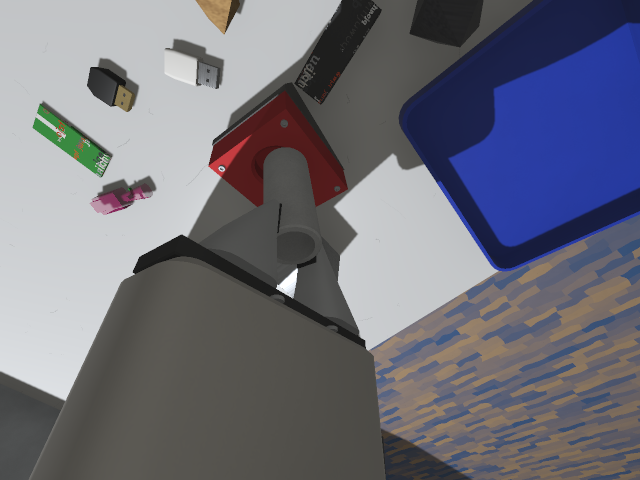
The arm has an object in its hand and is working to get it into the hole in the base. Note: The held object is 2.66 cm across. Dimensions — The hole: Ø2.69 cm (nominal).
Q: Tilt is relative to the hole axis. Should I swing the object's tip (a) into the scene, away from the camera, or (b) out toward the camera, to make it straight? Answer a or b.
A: b

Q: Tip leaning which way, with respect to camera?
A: Away from the camera.

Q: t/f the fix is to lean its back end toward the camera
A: false

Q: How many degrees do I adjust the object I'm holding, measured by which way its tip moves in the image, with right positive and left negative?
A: 2°

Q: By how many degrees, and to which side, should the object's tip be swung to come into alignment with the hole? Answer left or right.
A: 2 degrees, right

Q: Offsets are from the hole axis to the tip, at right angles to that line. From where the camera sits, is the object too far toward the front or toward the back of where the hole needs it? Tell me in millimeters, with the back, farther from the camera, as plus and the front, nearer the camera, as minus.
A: -1.4 mm

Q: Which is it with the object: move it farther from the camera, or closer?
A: Move it farther from the camera, 1.4 mm.

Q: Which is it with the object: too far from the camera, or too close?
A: Too close to the camera, 1.4 mm.

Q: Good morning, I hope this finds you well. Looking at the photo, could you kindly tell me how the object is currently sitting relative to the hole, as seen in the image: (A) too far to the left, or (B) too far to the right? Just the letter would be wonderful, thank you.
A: B

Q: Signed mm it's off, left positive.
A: -5.3 mm

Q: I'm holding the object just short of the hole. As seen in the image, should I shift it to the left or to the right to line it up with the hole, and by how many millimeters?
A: To the left, 5.3 mm
